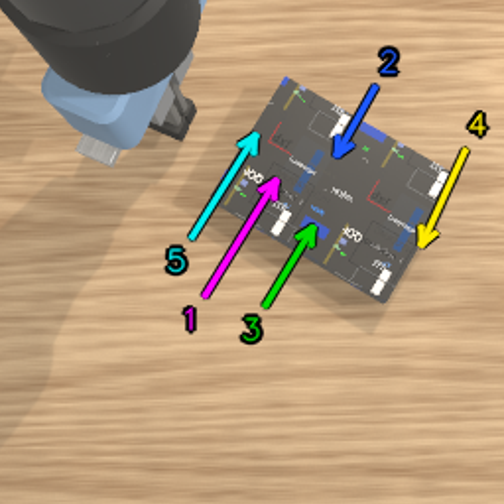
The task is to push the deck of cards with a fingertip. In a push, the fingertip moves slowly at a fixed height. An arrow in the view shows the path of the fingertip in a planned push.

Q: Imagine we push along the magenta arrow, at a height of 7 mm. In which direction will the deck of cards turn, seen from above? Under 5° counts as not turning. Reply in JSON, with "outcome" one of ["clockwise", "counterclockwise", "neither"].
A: {"outcome": "clockwise"}
